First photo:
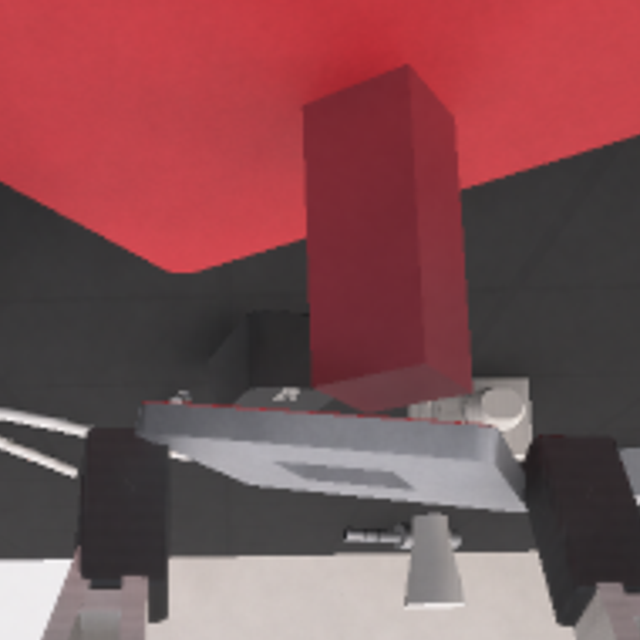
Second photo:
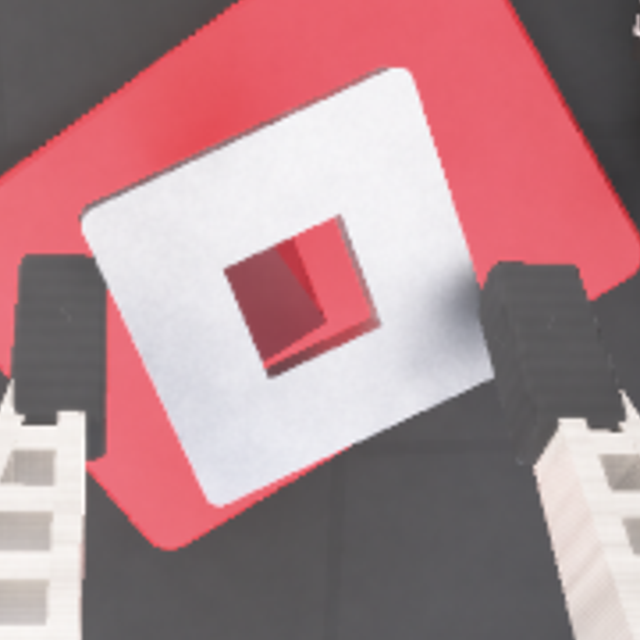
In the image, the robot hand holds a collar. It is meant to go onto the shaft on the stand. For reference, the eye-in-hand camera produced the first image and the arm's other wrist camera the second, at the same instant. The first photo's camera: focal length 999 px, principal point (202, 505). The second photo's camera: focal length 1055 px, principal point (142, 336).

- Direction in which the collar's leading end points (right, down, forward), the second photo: [-0.16, -0.30, 0.94]
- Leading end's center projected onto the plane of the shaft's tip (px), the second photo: (288, 273)
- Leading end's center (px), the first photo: (350, 445)
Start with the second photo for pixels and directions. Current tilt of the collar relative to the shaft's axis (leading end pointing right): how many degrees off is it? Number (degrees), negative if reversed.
-11
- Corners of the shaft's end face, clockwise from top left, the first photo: (312, 387), (425, 363), (473, 393), (366, 413)
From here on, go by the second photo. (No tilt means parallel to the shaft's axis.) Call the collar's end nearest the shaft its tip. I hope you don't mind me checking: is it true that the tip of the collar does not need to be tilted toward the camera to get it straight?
No
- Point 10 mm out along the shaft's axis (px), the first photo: (397, 467)
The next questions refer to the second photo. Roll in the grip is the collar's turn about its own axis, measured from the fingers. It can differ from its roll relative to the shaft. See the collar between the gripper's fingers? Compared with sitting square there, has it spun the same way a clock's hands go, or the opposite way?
It has spun the opposite way to a clock's hands, by 25°.
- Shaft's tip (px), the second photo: (249, 311)
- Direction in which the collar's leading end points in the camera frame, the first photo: [0.15, -0.99, 0.08]
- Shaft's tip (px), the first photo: (393, 390)
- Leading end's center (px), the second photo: (294, 289)
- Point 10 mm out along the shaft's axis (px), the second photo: (256, 341)
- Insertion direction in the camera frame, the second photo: [0.00, -0.40, 0.91]
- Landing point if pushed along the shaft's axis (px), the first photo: (348, 402)
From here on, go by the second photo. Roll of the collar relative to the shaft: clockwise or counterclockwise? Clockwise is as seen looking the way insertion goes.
Clockwise
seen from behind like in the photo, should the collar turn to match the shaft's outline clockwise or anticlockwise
anticlockwise
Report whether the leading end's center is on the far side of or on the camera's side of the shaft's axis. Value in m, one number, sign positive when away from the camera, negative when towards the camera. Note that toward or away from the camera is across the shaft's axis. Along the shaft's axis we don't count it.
-0.004
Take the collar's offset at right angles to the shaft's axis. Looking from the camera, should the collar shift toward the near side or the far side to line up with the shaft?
Far side
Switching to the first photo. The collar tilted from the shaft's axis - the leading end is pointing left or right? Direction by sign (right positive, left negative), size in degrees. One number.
10
